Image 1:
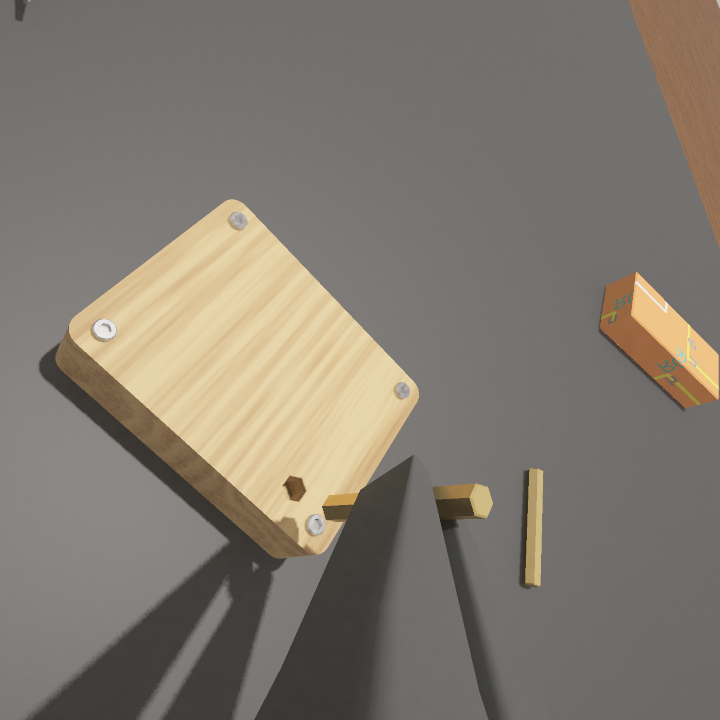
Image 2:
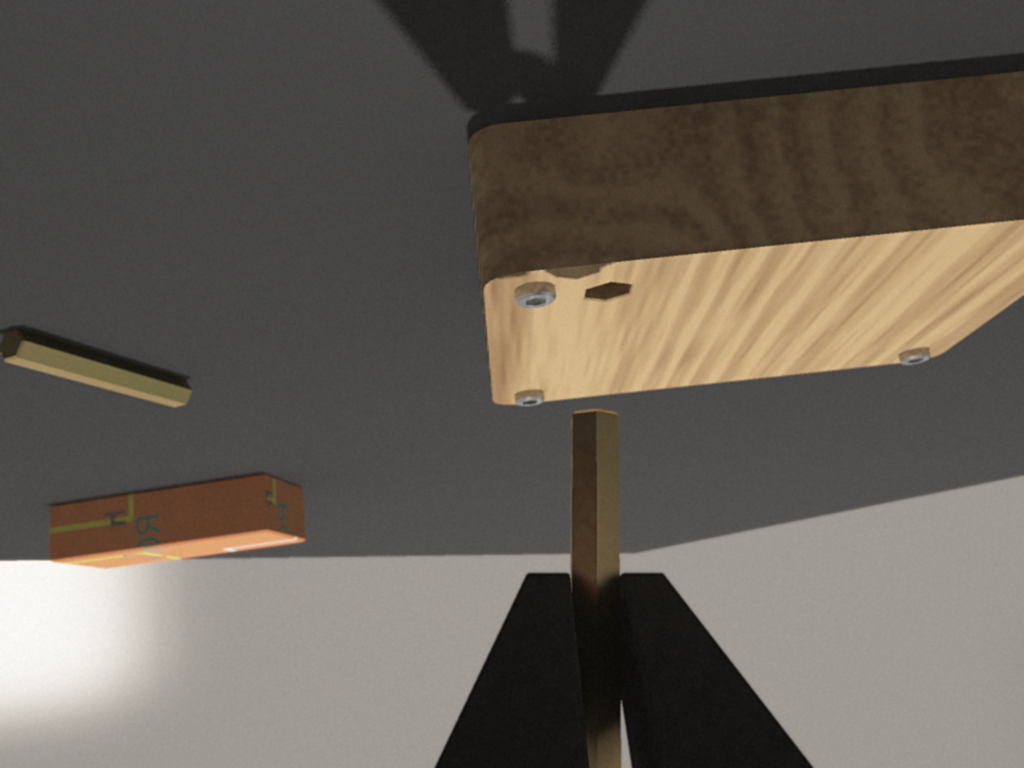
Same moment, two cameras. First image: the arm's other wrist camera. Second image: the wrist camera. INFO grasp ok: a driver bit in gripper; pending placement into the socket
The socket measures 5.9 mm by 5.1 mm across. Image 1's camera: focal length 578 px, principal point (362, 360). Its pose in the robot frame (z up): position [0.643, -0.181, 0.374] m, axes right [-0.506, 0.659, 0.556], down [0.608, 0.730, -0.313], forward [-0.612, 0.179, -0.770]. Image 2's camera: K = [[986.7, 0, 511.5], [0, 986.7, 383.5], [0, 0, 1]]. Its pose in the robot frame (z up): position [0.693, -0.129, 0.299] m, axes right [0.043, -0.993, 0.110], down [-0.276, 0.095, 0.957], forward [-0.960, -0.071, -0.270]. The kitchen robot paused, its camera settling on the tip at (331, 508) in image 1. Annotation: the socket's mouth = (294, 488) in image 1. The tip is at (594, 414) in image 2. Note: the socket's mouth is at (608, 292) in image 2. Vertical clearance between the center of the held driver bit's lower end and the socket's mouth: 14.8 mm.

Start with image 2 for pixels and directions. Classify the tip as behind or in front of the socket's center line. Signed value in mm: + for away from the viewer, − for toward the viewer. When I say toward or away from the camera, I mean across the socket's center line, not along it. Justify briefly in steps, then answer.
Image 2: tip at (594, 414), socket at (608, 292)
Image 1: tip at (331, 508), socket at (294, 488)
Let g be the gap along the axis, d the offset away from image 2's camera, and s the offset to the right in image 2
s ≈ -3.3 mm
In image 2 it looks 12.2 mm out along the axis: 0.94 g + 0.34 d + 0.01 s = 12.2
In image 1 it looks 5.7 mm across the axis (down is positive): -0.67 d - 0.74 s = 5.7
Solving: g = 14.8 mm, d = -4.9 mm
Answer: -4.9

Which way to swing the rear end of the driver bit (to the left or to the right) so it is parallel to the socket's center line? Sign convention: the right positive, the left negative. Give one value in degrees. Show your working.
Tip at (594, 414)
30 mm back along its center line: (595, 721)
If it were straight, that would be at (636, 719)
The difference has a component of 41.3 px to the left
At about 10.55 px/mm, that's 41.3 / 10.55 = 3.9 mm
Its rear end leans asin(3.9 / 30) = 7° that way, so its tip points to the right
Answer: 7

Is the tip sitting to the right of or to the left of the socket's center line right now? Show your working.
Tip at (594, 414), socket at (608, 292)
Gap along the axis ≈ 14.8 mm
Pushed straight in, it lands at (576, 281)
Its miss has a component of 30.3 px to the left
Scale that way ≈ 9.18 px/mm
Offset = 30.3 / 9.18 = 3.3 mm
Answer: left

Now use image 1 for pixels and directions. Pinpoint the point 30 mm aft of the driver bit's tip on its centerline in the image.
(448, 502)

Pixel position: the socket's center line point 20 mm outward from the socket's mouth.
(343, 473)

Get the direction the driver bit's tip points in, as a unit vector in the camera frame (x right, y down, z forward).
[-0.64, 0.22, 0.73]

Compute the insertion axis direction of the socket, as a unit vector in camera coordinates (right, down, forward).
[-0.56, 0.31, 0.77]

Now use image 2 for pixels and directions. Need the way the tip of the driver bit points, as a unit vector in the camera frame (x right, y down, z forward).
[0.02, -0.96, 0.27]

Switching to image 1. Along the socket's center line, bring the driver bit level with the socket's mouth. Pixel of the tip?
(296, 516)
